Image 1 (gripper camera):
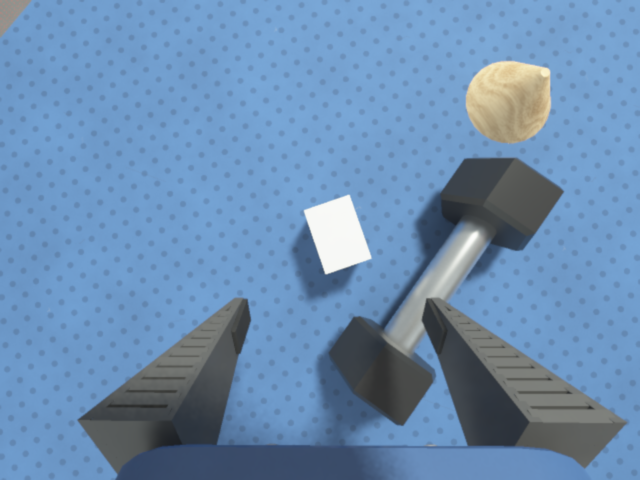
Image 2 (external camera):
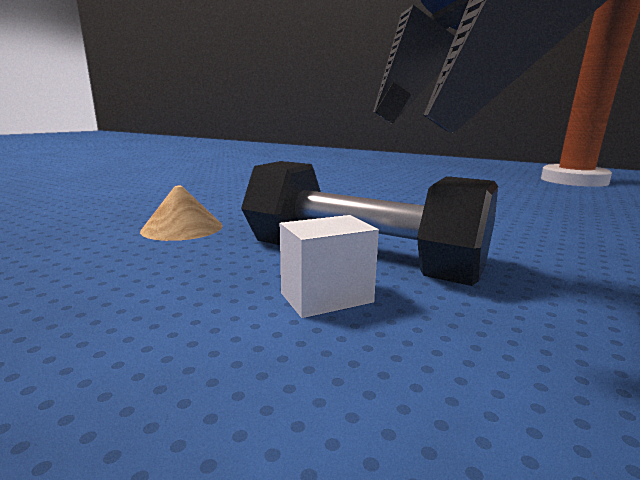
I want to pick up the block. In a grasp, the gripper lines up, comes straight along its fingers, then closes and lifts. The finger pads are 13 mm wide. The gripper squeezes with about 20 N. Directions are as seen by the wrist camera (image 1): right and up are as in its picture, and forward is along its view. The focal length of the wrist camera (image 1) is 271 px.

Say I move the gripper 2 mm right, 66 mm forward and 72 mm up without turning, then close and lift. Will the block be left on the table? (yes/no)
yes

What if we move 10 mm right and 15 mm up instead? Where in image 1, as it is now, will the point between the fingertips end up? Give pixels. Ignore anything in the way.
(358, 276)

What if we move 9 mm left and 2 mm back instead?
(317, 310)
